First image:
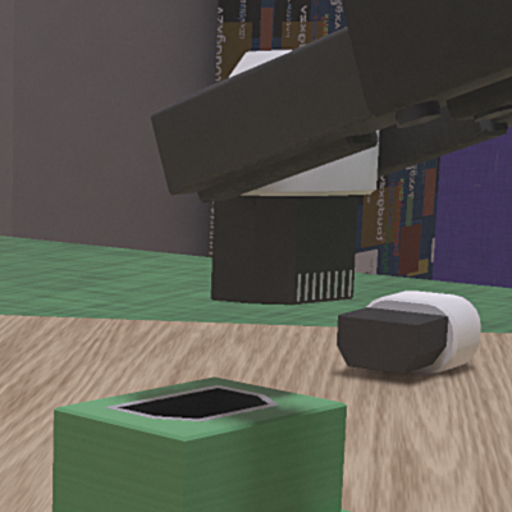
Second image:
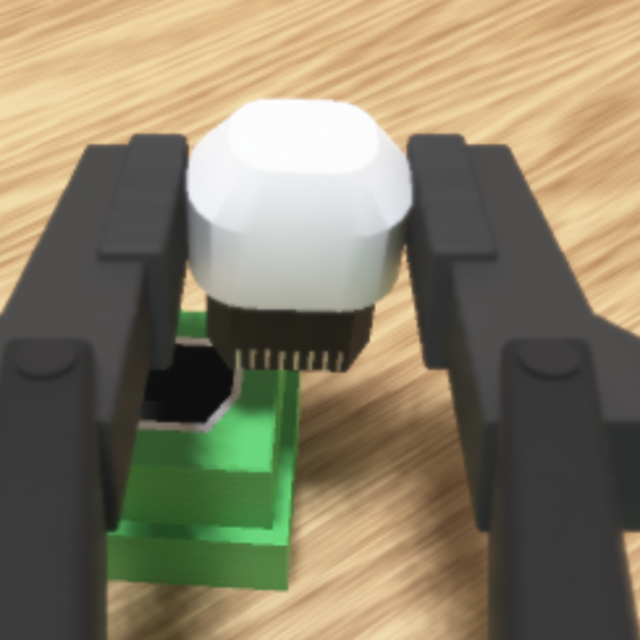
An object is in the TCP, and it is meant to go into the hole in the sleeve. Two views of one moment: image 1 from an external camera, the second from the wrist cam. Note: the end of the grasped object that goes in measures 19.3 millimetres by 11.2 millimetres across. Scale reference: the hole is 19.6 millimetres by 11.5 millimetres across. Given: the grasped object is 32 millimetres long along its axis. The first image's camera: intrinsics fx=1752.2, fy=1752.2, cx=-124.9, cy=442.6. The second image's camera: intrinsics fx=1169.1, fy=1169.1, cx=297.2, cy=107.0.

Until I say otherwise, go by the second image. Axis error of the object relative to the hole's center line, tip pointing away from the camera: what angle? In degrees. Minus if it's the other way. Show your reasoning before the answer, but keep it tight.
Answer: If it were straight, the object would be seen about 35° from end-on
It's seen about 37° from end-on
Its rear end leans 37 - 35 = 2° farther from the camera, so its tip points closer to the camera
So: -2
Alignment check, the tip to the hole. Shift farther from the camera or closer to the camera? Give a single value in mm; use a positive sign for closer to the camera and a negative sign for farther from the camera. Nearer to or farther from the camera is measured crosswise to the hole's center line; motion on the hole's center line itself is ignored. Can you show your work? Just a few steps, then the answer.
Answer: The second image: tip at (288, 332), hole at (156, 381)
The first image: tip at (288, 299), hole at (200, 404)
Let g be the gap along the axis, d the offset away from the second image's camera, and s the offset to the right in the second image
s ≈ 16.6 mm
In the second image it looks 2.8 mm out along the axis: 0.55 g + 0.83 d - 0.08 s = 2.8
In the first image it looks 14.5 mm out along the axis: 0.98 g + 0.11 d + 0.18 s = 14.5
Solving: g = 12.1 mm, d = -3.0 mm
So: -3.0
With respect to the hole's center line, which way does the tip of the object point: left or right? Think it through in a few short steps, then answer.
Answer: Tip at (288, 332)
30 mm back along its center line: (302, 151)
If it were straight, that would be at (286, 160)
The difference has a component of 17.0 px right
At about 9.81 px/mm, that's 17.0 / 9.81 = 1.7 mm
Its rear end leans asin(1.7 / 30) = 3° that way, so its tip points left
So: left
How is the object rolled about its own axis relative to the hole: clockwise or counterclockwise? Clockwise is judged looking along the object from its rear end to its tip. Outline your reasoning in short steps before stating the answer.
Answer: Across its tip, its midline runs from (206, 329) to (368, 335)
Matched to the hole, that would run from (207, 325) to (369, 339)
So it's rolled about 4° counterclockwise
So: counterclockwise
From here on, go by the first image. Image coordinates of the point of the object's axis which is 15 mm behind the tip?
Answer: (293, 186)
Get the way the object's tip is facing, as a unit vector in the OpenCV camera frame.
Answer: [0.00, 0.99, 0.17]
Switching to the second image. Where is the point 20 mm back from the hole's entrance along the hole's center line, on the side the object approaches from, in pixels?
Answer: (141, 285)
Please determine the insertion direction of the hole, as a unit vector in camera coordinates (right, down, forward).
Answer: [0.00, 0.72, 0.70]
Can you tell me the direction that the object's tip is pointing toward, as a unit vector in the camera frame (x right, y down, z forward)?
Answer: [-0.05, 0.74, 0.67]
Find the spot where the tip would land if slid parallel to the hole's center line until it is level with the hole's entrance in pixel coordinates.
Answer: (288, 388)
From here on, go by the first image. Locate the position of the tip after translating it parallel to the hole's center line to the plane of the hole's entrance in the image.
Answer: (284, 387)
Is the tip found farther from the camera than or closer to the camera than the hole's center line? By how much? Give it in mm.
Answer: farther, 12.9 mm
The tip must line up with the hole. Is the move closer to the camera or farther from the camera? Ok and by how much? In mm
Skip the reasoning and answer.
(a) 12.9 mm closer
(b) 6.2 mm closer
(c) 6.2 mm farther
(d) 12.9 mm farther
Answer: a
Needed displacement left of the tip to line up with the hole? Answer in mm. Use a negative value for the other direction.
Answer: 10.8
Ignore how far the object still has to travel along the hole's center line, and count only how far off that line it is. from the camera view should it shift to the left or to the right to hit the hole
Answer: to the left
